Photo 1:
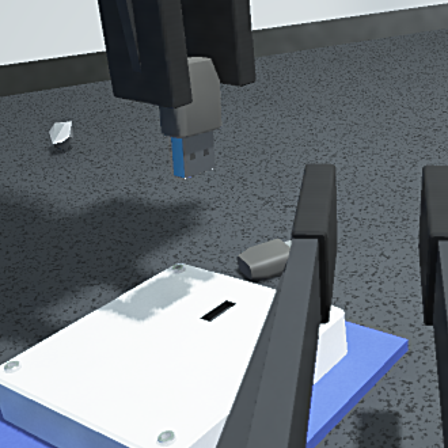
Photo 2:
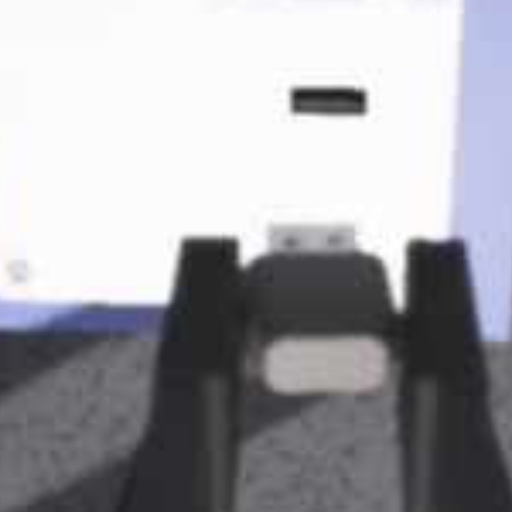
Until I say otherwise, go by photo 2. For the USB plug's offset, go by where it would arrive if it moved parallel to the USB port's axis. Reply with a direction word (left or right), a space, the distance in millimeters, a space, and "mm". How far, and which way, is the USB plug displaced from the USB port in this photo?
left 1.2 mm

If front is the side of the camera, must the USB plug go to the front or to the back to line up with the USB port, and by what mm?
To the front, 1.8 mm.

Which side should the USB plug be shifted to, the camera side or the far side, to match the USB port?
The camera side, 1.8 mm.

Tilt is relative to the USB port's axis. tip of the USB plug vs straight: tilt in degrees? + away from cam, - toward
-2°

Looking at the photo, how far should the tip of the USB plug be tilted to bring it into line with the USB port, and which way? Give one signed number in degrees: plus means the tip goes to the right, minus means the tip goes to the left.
6°

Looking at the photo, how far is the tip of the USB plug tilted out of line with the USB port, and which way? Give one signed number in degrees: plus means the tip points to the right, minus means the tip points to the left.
-6°
